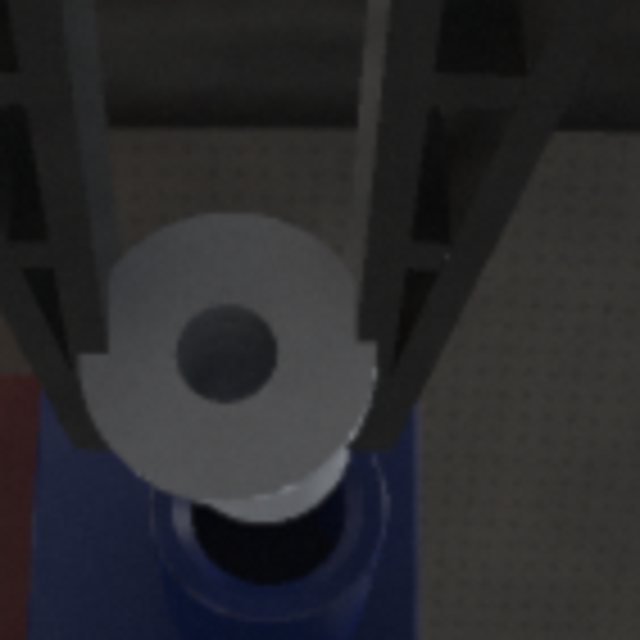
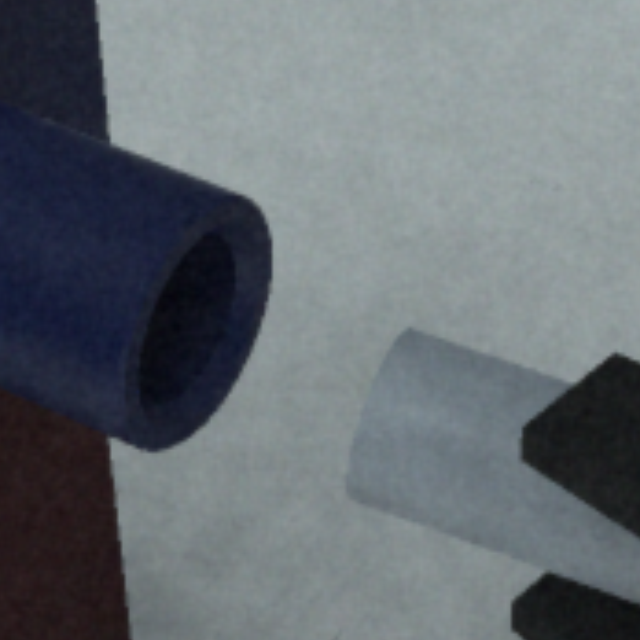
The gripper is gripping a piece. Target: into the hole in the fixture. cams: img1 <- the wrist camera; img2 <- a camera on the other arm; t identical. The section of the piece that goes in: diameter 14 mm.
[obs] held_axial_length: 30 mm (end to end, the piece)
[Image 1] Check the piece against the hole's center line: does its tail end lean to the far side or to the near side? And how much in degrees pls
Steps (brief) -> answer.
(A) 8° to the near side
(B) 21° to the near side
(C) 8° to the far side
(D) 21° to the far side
If it were straight, the piece would be seen about 19° from end-on
It's seen about 11° from end-on
Its tail end leans 19 - 11 = 8° to the near side, so its tip points to the far side
Final answer: A
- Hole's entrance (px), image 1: (268, 504)
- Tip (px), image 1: (263, 436)
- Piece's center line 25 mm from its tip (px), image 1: (233, 369)
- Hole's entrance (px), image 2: (201, 326)
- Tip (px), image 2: (381, 414)
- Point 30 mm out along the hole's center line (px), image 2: (535, 465)
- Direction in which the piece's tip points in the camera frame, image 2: [-0.92, -0.33, 0.19]
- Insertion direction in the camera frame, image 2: [-0.86, -0.37, 0.35]
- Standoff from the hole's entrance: 17.0 mm
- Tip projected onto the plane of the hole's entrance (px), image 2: (196, 337)
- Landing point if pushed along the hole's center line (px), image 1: (262, 497)
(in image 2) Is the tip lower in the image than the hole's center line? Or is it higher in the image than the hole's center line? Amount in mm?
Lower, 0.9 mm
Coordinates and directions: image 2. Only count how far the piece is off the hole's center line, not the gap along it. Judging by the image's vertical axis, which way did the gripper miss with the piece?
Down
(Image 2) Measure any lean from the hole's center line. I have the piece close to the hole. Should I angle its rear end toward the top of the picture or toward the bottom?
Bottom
